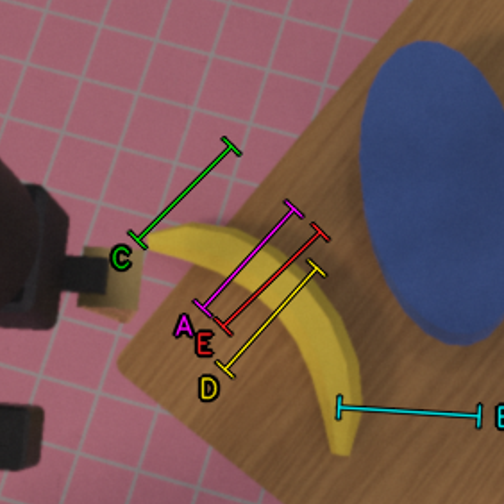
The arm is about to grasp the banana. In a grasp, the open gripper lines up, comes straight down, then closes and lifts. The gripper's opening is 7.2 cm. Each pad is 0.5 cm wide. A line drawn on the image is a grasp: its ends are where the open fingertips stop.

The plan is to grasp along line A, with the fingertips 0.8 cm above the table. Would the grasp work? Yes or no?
Yes
